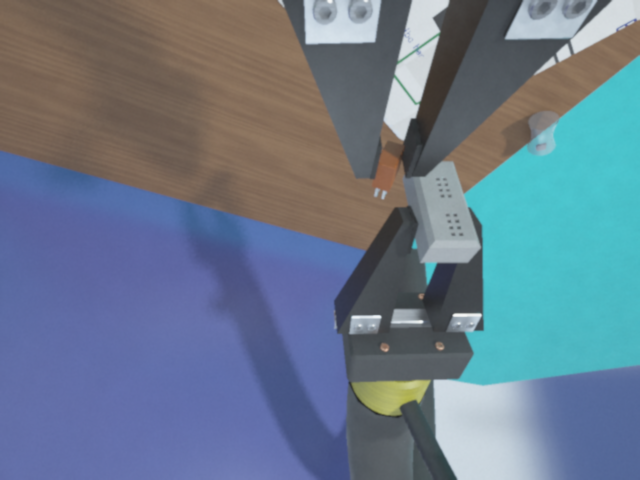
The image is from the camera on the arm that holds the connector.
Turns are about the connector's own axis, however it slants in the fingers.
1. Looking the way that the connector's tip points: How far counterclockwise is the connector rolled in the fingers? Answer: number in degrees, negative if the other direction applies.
-26

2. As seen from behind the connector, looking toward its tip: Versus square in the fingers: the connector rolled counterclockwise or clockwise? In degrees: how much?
clockwise, 26°

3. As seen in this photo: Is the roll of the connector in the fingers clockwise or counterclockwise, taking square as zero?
clockwise

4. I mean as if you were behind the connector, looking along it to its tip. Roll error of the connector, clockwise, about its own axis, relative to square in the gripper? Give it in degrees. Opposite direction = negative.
26
